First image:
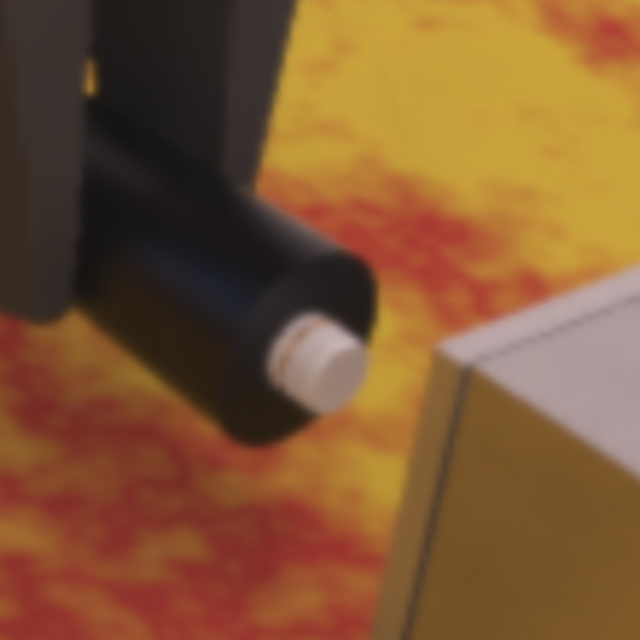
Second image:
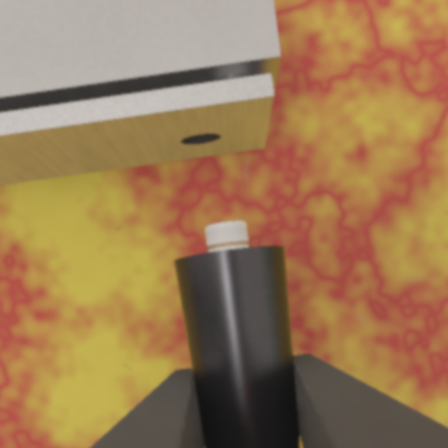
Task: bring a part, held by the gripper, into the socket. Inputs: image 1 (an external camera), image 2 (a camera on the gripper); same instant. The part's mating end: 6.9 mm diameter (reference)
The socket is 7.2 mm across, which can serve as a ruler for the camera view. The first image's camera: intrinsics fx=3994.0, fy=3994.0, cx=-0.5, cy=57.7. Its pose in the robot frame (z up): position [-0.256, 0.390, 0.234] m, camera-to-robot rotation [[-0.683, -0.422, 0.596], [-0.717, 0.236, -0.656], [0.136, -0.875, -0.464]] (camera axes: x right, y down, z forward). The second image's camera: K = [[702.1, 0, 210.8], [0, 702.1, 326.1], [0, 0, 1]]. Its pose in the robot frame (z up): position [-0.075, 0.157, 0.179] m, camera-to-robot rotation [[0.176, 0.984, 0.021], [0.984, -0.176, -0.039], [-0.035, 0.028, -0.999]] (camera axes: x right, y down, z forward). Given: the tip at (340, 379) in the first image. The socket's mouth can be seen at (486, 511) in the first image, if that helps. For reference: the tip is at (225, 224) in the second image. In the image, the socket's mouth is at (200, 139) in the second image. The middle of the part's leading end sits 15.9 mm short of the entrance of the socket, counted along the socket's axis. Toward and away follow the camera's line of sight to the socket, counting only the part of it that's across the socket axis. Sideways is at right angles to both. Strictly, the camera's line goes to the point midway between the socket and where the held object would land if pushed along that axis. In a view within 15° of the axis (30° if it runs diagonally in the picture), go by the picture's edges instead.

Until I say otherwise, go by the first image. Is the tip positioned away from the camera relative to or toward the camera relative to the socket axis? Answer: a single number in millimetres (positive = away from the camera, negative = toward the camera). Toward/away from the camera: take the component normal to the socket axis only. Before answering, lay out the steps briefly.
The first image: tip at (340, 379), socket at (486, 511)
The second image: tip at (225, 224), socket at (200, 139)
Let g be the gap along the axis, d the offset away from the first image's camera, and s the offset downward in the first image
s ≈ -2.1 mm
In the first image it looks 16.1 mm out along the axis: 0.87 g - 0.49 d = 16.1
In the second image it looks 2.2 mm across the axis (right is positive): -0.78 d + 0.63 s = 2.2
Solving: g = 16.0 mm, d = -4.5 mm
Final answer: -4.5
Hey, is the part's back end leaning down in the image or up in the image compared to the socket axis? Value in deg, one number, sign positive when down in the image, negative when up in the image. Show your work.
Tip at (340, 379)
30 mm back along its center line: (102, 211)
If it were straight, that would be at (100, 215)
The difference has a component of 4.1 px up in the image
At about 11.36 px/mm, that's 4.1 / 11.36 = 0.4 mm
Its back end leans asin(0.4 / 30) = 1° that way, so its tip points down in the image
Final answer: -1
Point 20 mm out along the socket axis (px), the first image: (315, 392)
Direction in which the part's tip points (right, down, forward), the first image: [0.64, 0.44, -0.63]
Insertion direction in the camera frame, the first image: [0.65, 0.43, -0.62]
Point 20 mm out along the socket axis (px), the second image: (215, 252)
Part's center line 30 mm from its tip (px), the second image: (247, 400)
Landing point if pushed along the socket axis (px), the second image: (213, 131)
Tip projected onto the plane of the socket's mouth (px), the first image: (478, 474)
